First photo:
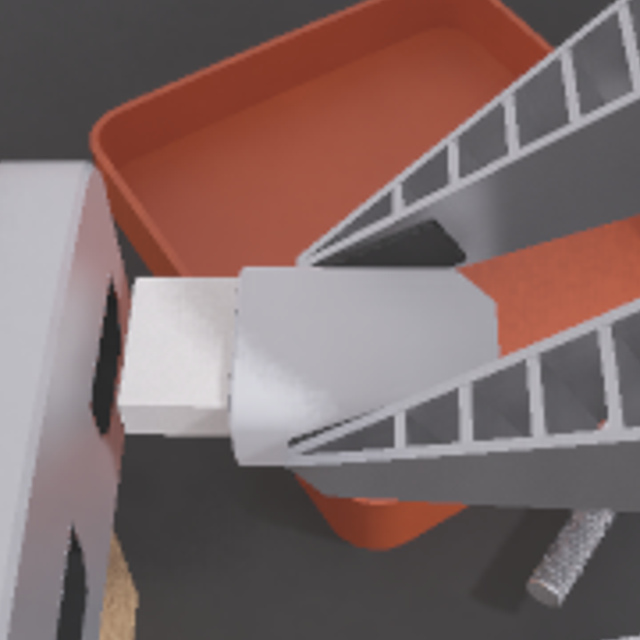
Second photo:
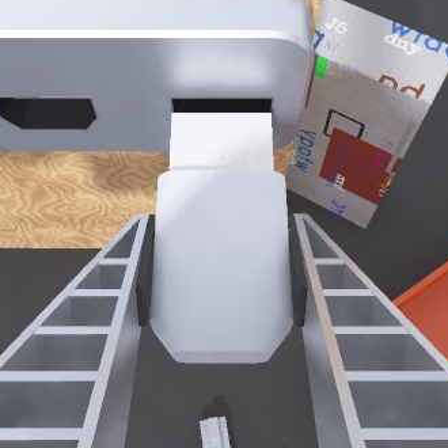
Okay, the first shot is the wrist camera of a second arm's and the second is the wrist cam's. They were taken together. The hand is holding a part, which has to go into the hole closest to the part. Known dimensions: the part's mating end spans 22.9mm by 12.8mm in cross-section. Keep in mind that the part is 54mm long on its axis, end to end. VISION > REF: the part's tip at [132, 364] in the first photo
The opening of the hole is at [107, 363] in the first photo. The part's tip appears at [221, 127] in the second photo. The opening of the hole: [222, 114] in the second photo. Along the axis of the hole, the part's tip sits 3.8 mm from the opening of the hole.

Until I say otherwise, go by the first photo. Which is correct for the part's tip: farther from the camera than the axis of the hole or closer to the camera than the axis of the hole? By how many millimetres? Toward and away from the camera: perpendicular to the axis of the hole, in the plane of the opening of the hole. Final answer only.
0 mm
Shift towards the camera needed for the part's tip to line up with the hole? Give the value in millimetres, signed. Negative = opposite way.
0
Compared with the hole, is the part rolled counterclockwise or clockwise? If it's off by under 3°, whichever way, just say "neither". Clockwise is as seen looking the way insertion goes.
neither
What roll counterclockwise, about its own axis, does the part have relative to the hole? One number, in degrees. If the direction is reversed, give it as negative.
0.0
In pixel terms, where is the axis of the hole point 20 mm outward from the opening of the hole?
[240, 365]
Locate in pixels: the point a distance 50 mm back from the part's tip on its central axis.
[469, 366]
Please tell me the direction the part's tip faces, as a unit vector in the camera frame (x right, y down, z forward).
[-1.00, -0.01, 0.03]
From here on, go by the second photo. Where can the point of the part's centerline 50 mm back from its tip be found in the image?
[221, 337]
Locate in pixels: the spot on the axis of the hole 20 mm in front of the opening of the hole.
[221, 187]
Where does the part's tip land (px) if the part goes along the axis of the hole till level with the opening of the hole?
[221, 114]
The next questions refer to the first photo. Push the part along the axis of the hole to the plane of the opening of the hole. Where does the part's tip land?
[107, 363]
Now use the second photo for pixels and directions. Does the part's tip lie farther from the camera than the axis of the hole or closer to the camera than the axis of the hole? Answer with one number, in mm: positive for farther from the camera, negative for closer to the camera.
0
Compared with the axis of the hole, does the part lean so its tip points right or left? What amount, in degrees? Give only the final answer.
left, 0.2°
